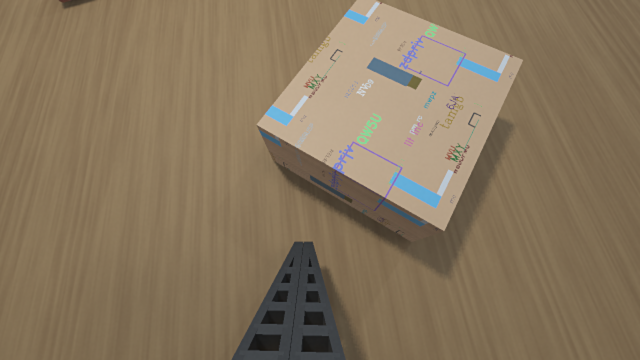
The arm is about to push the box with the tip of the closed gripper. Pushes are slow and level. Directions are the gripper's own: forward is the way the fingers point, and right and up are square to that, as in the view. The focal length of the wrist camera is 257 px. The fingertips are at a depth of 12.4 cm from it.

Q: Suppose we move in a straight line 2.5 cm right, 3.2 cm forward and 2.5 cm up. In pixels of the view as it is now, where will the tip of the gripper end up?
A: [353, 167]

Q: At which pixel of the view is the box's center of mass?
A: [385, 115]

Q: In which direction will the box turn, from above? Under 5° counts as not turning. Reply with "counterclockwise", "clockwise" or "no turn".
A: no turn
